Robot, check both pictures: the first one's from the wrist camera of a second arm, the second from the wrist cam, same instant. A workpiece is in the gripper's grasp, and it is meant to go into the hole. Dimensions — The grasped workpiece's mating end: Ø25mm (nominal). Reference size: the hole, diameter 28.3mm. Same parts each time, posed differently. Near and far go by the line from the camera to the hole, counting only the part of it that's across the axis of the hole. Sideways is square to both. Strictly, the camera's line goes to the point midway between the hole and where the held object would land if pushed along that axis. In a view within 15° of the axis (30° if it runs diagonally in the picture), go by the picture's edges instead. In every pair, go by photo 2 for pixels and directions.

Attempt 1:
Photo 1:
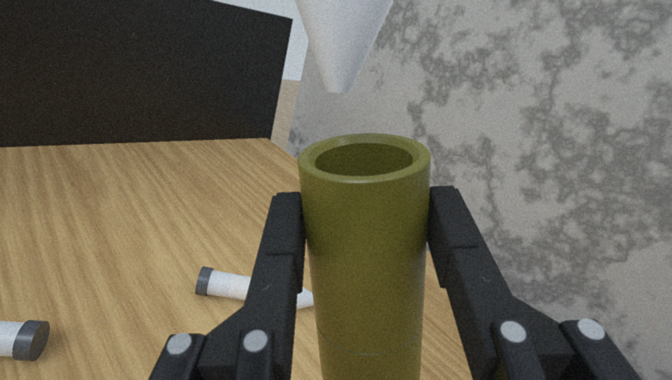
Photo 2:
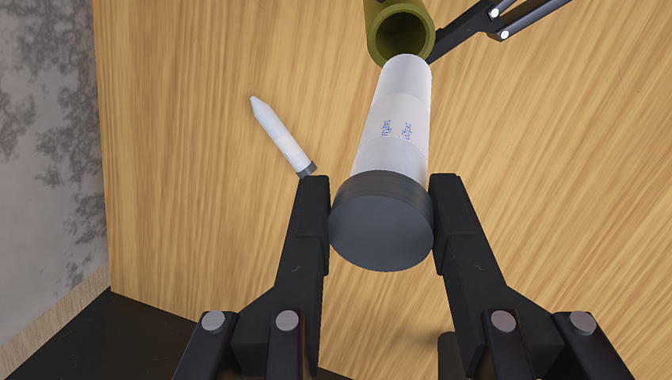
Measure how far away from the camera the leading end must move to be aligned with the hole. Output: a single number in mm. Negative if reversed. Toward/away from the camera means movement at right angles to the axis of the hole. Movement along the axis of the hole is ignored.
-6
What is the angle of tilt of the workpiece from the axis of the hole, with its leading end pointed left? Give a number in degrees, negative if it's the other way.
-9
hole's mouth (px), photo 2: (400, 39)
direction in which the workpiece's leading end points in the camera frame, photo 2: [0.21, -0.62, 0.75]

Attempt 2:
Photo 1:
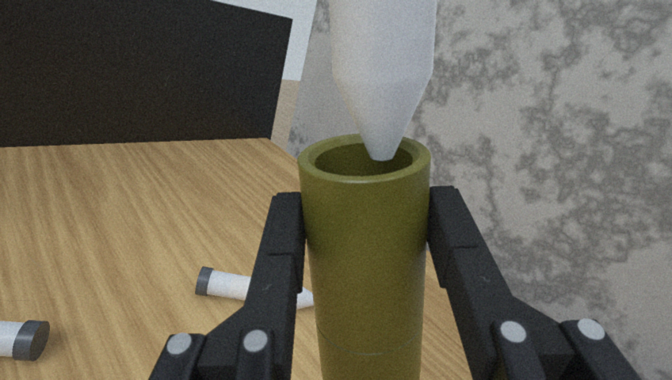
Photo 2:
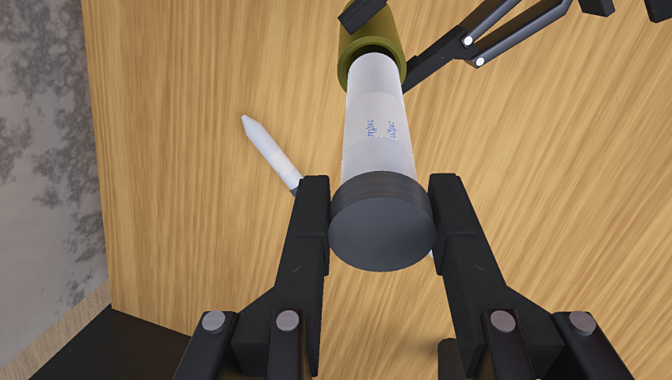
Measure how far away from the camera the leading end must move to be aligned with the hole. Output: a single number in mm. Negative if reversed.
6
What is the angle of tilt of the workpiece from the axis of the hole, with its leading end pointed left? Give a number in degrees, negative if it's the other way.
-1
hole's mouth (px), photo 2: (371, 71)
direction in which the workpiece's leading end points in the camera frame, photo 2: [0.05, -0.64, 0.77]

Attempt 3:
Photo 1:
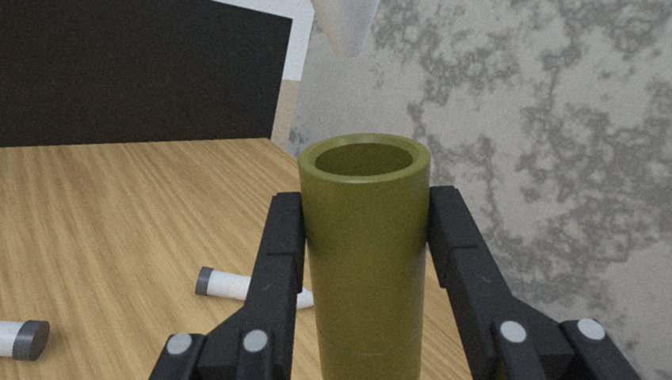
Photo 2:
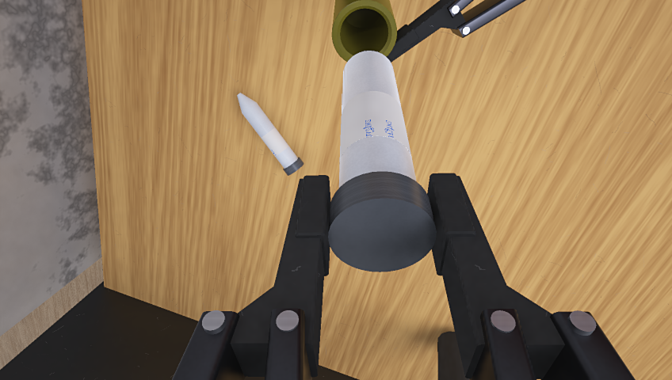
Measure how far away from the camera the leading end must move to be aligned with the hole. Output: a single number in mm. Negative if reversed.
-3
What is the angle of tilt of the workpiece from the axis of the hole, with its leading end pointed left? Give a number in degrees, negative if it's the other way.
0
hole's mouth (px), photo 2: (364, 35)
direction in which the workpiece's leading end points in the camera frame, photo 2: [0.03, -0.65, 0.76]

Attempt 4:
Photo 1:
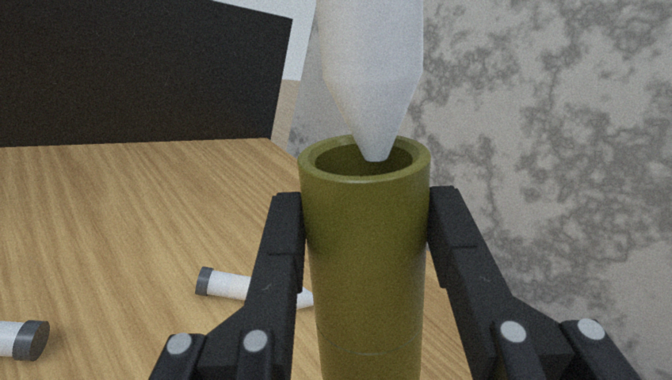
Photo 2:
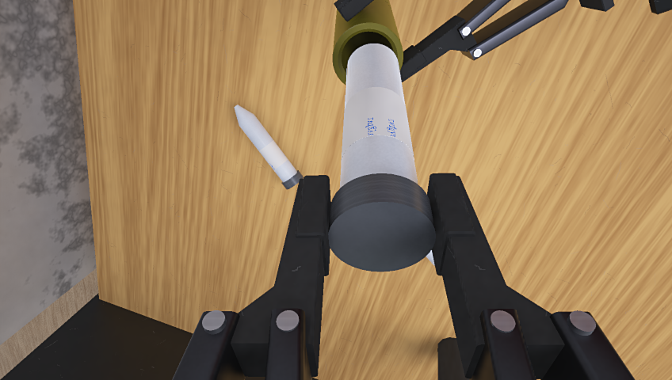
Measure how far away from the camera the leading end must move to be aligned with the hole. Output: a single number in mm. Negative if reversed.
5
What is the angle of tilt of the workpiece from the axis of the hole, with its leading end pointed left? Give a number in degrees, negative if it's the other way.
-1
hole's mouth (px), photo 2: (367, 59)
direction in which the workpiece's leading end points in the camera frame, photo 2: [0.05, -0.68, 0.74]

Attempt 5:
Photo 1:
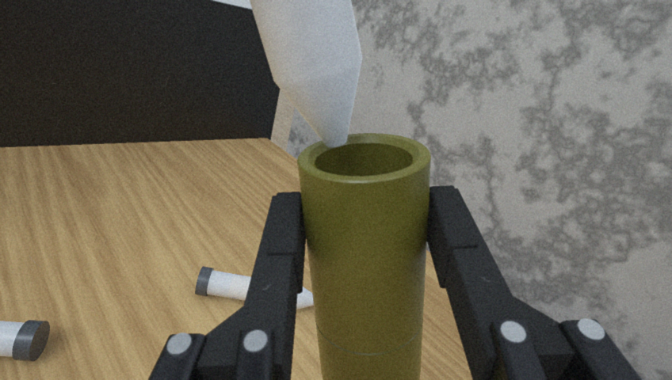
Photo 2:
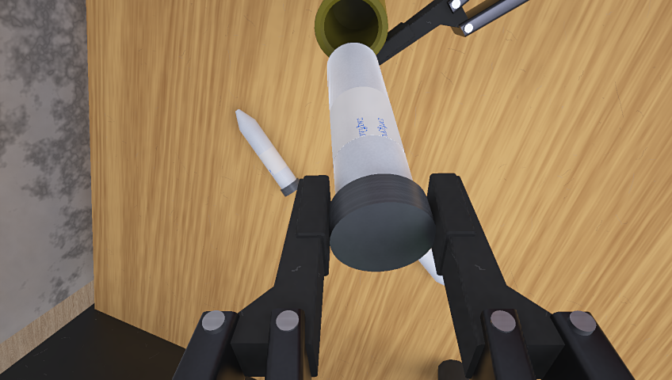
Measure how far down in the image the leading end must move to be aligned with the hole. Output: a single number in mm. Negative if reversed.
-10
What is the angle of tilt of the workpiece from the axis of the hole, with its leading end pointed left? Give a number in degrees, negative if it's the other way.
7
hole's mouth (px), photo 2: (351, 28)
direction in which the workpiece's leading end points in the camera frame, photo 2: [-0.05, -0.68, 0.73]

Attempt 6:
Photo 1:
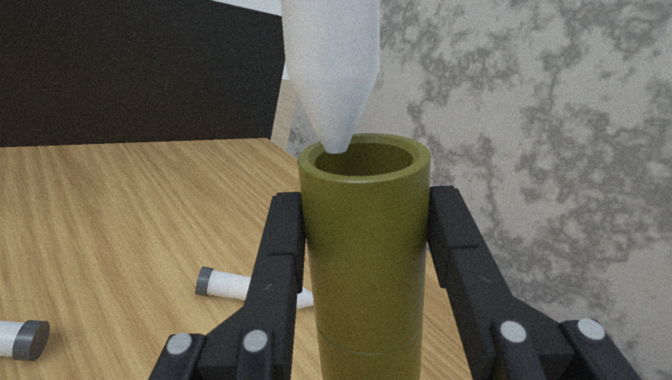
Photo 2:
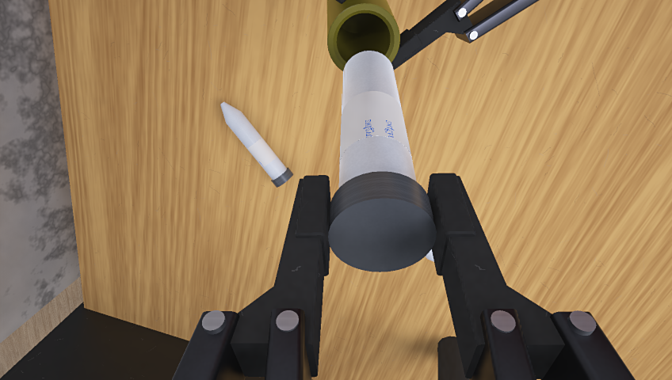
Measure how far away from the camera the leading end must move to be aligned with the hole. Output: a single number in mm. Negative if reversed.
-8
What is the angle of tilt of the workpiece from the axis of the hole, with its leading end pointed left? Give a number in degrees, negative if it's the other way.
-3
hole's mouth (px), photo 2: (363, 42)
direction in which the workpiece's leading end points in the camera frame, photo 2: [0.03, -0.65, 0.76]
